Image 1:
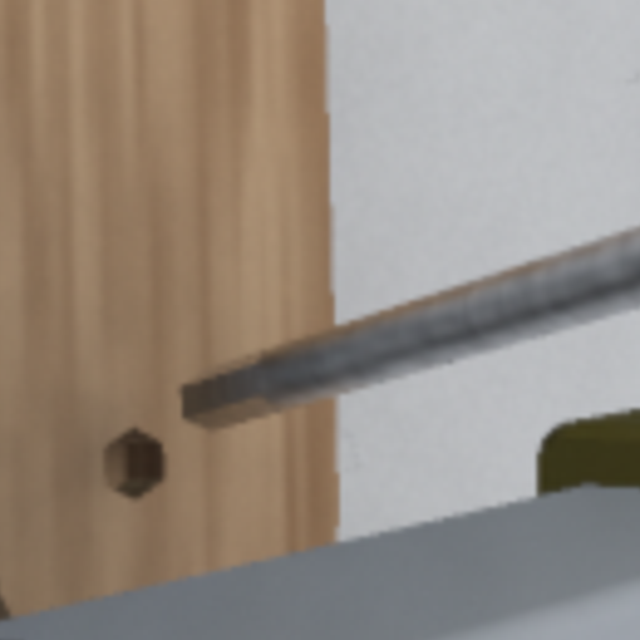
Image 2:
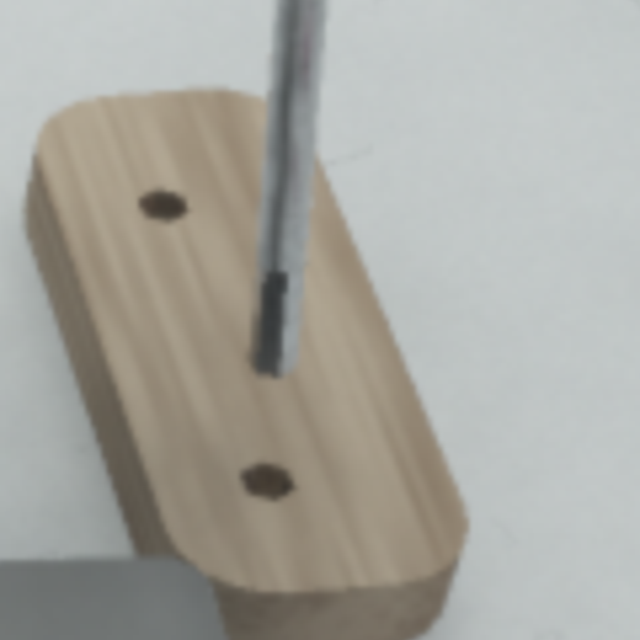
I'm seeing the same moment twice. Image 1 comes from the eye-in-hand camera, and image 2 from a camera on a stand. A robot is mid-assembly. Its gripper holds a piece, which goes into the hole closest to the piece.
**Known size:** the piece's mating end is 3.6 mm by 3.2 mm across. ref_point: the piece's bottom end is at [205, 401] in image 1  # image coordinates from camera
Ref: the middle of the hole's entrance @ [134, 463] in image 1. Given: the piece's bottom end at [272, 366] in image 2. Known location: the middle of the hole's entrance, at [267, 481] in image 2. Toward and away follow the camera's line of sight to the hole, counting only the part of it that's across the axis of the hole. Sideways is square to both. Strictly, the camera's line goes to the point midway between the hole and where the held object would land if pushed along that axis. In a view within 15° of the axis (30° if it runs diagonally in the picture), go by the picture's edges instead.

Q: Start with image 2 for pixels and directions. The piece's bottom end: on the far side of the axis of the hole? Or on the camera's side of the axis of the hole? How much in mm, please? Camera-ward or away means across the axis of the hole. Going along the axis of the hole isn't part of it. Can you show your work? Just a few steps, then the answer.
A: Image 2: tip at [272, 366], hole at [267, 481]
Image 1: tip at [205, 401], hole at [134, 463]
Let g be the gap along the axis, d the offset away from image 2's camera, and s the offset to the right in image 2
s ≈ -1.9 mm
In image 2 it looks 8.5 mm out along the axis: 0.74 g + 0.67 d = 8.5
In image 1 it looks -3.5 mm across the axis (down is positive): -0.93 d + 0.37 s = -3.5
Solving: g = 8.8 mm, d = 3.0 mm
So: 3.0 mm to the far side
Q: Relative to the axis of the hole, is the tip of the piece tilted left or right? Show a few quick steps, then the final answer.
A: Tip at [272, 366]
20 mm back along its center line: [290, 144]
If it were straight, that would be at [327, 160]
The difference has a component of 40.5 px left
At about 14.17 px/mm, that's 40.5 / 14.17 = 2.9 mm
Its tail end leans asin(2.9 / 20) = 8° that way, so its tip points right
So: right
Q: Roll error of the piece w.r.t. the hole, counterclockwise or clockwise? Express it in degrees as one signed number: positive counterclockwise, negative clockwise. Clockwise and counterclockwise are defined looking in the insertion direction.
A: 2
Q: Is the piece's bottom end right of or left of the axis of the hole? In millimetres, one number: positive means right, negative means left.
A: -1.9
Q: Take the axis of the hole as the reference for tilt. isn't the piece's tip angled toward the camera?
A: yes
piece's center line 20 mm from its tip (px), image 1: [376, 348]
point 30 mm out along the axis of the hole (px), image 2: [350, 177]
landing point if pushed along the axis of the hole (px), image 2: [249, 450]
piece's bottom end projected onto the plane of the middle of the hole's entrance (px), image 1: [126, 404]
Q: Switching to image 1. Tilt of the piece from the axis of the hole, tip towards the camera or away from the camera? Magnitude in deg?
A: 6° away
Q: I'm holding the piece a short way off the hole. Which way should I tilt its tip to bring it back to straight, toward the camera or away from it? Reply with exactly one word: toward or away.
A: toward
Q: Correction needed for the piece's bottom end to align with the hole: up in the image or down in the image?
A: down
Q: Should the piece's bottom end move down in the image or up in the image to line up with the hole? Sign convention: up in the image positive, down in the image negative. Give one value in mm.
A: -3.6
